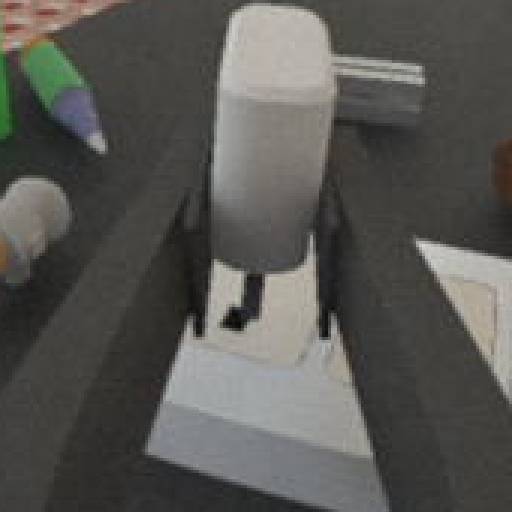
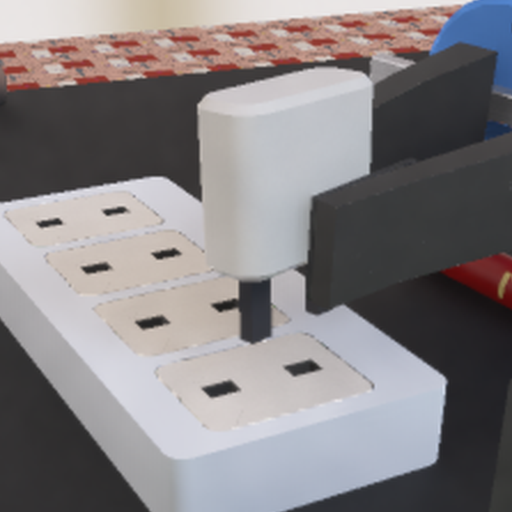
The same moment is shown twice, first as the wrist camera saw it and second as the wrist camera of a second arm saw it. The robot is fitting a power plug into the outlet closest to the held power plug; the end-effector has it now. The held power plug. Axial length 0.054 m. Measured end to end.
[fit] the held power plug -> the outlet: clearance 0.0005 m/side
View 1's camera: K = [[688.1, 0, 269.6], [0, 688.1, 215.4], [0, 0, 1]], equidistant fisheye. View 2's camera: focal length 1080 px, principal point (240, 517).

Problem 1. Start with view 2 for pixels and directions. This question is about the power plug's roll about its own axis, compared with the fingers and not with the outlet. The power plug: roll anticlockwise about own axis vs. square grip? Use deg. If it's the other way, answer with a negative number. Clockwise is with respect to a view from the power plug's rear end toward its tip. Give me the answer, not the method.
0

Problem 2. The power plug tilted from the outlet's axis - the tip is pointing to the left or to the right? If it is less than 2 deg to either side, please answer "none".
none

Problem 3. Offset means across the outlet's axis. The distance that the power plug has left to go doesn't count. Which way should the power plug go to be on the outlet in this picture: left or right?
left

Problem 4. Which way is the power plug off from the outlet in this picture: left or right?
right

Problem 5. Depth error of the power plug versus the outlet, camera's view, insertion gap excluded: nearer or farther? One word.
farther

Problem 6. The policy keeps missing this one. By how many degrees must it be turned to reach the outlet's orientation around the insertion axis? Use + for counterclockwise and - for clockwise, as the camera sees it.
-17°
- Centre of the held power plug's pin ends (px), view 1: (252, 276)
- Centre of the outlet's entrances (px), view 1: (252, 288)
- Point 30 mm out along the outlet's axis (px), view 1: (257, 179)
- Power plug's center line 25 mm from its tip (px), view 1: (263, 178)
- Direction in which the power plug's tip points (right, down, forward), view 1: [-0.10, 0.81, 0.58]
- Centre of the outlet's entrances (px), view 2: (262, 378)
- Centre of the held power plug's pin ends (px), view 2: (289, 325)
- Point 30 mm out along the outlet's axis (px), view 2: (263, 258)
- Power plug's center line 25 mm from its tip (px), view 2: (288, 220)
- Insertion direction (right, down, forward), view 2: [0.01, 0.81, 0.59]
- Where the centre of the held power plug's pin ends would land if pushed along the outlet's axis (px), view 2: (288, 366)
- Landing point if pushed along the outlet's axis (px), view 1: (250, 313)
